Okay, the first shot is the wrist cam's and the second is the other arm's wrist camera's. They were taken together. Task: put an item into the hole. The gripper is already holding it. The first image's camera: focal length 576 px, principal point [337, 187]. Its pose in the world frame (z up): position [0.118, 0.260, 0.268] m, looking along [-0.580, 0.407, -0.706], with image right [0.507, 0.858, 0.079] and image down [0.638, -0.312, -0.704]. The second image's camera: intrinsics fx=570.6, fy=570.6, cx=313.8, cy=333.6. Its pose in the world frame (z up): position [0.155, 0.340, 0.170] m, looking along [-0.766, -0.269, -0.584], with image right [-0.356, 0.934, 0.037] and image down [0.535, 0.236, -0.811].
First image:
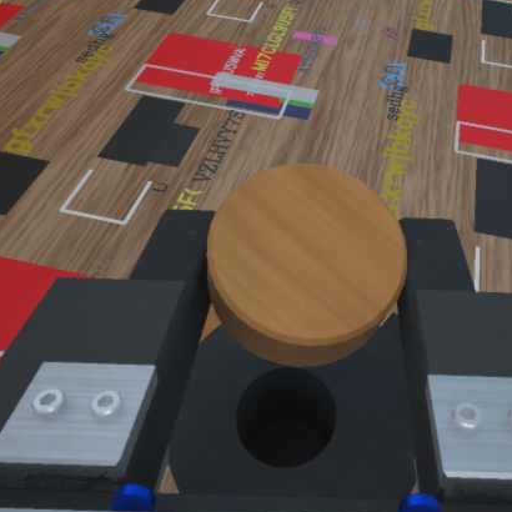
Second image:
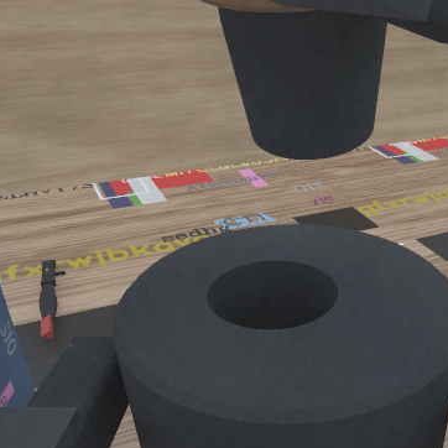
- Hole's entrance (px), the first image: [286, 414]
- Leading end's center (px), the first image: [288, 319]
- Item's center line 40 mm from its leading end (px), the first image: [308, 250]
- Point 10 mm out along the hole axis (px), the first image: [286, 400]
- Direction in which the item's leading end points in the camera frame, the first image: [-0.17, 0.54, 0.83]
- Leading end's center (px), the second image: [312, 127]
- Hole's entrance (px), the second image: [272, 291]
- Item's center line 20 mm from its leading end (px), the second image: [305, 18]
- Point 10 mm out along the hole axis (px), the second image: [271, 251]
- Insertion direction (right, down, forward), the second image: [0.00, 0.81, 0.59]
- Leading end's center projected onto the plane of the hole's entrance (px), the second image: [312, 275]
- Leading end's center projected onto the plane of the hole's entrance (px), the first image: [288, 376]

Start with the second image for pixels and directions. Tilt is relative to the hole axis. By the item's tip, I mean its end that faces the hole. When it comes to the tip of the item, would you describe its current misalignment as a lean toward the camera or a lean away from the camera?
Away

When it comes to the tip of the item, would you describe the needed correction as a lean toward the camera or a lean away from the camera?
Toward

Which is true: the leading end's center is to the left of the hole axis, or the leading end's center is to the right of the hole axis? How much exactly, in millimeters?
Right, 9 mm

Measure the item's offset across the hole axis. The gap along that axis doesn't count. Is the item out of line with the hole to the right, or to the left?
right

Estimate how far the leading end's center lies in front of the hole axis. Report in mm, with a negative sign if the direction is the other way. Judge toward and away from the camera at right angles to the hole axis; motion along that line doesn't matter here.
-7

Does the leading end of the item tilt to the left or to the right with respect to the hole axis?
Right

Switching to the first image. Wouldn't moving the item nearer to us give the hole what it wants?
Yes

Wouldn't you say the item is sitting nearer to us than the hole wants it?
No

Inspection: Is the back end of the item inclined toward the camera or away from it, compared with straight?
The back end is inclined 11° toward the camera.

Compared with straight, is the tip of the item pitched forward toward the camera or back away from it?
The tip is pitched back away from the camera.
